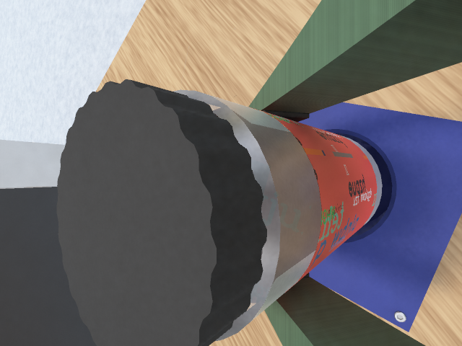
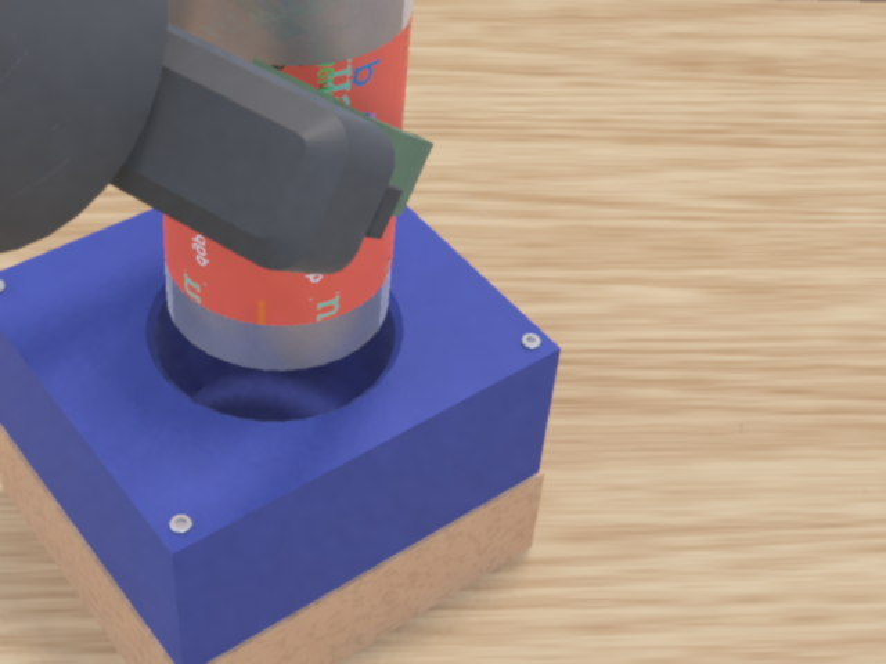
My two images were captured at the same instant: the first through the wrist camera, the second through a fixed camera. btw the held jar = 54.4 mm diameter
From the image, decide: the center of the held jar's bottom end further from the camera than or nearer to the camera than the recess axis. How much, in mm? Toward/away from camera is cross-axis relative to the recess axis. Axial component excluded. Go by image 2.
Nearer, 0.6 mm

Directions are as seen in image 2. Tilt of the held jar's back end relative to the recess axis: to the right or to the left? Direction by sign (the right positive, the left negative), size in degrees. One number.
1

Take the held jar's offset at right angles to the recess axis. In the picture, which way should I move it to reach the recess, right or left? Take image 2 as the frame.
left

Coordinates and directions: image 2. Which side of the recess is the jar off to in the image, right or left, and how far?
Right, 0.7 mm

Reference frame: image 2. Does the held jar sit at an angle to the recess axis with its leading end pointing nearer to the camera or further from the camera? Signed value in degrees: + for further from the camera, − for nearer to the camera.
-4

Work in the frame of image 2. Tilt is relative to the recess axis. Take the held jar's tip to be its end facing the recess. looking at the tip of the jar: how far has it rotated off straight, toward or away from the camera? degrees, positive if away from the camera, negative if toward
-4°
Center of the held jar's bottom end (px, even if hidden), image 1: (325, 185)
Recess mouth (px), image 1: (329, 186)
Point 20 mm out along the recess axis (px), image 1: (319, 187)
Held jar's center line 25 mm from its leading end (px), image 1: (307, 188)
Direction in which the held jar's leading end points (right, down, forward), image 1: [0.62, -0.03, 0.79]
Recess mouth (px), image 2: (275, 325)
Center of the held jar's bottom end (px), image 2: (278, 301)
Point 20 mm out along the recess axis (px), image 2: (274, 267)
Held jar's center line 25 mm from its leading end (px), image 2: (279, 221)
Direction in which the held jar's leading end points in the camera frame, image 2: [-0.08, 0.75, 0.66]
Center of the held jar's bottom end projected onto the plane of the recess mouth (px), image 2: (278, 326)
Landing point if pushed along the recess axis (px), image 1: (329, 184)
